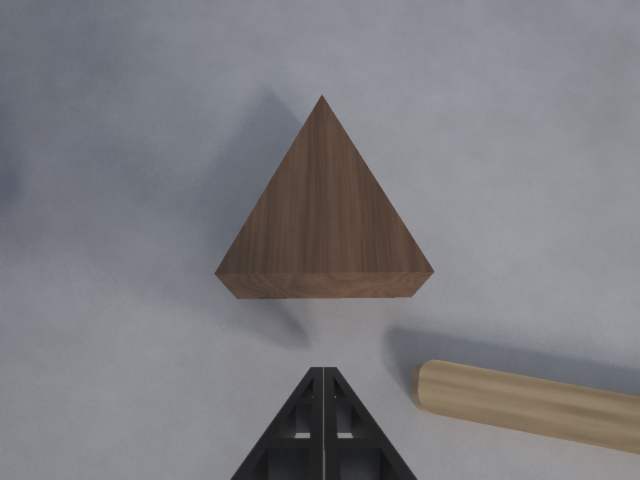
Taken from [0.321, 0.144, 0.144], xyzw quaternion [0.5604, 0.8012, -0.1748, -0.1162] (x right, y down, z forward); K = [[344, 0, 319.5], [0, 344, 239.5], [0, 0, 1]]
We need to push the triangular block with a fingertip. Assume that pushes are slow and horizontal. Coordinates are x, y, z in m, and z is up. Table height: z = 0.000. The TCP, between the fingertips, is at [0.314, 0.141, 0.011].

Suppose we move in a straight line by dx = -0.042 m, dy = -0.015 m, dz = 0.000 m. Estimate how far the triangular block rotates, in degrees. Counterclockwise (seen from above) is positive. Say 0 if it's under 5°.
0

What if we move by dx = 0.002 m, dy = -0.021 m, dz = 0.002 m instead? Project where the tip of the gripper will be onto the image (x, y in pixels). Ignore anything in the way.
[268, 356]

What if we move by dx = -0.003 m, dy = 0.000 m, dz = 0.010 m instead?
[326, 361]

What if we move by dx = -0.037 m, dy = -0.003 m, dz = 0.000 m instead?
[346, 278]

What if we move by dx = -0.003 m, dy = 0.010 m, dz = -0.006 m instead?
[352, 376]
